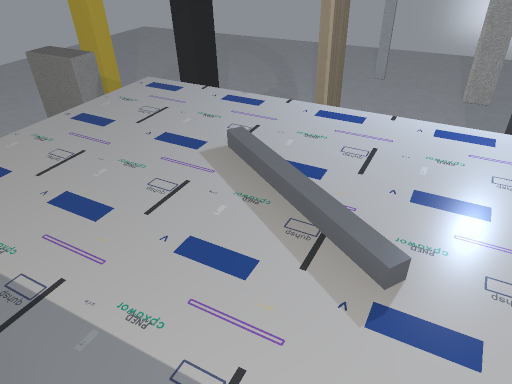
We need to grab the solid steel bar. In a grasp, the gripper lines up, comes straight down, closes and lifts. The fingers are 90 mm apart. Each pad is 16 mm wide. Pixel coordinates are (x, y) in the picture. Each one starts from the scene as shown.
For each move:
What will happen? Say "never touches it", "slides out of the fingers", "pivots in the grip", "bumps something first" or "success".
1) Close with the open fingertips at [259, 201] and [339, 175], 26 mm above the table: never touches it
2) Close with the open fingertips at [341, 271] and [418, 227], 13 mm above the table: pivots in the grip
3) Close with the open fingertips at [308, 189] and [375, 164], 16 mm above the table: bumps something first
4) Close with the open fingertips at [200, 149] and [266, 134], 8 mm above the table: pivots in the grip
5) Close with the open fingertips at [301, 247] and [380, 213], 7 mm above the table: pivots in the grip
